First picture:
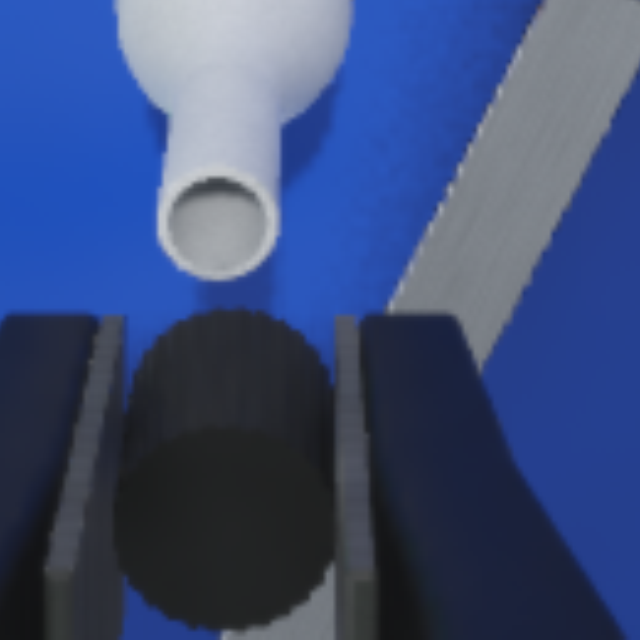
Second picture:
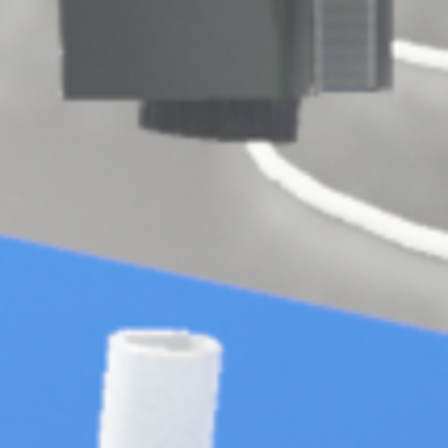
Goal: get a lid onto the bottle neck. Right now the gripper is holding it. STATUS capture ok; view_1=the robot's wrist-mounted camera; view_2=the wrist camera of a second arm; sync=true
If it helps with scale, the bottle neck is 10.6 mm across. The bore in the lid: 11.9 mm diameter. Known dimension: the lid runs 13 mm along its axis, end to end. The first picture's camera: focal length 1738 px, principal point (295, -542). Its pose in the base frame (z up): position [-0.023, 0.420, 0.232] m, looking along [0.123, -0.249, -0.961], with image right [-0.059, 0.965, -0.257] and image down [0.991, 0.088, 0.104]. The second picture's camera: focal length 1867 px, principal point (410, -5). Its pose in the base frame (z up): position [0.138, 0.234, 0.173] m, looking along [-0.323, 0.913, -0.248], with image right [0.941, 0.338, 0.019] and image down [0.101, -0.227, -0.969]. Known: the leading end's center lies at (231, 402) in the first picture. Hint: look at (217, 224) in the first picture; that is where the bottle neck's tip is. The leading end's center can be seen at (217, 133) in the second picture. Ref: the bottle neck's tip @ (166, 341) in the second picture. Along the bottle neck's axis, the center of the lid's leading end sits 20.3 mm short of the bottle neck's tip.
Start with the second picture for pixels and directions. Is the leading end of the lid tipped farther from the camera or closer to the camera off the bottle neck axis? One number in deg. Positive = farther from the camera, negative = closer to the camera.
0
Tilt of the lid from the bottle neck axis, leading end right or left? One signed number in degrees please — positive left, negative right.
0
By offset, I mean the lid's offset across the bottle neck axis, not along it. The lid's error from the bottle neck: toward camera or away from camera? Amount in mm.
Away from camera, 1.0 mm.
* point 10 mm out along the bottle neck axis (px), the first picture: (212, 293)
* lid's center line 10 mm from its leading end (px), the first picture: (226, 497)
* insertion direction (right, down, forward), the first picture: [0.00, -0.12, 0.99]
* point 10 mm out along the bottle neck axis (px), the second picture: (177, 238)
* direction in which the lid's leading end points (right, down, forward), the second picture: [-0.11, 0.99, 0.00]
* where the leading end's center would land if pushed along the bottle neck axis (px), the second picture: (195, 341)
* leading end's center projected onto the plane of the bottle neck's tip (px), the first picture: (240, 247)
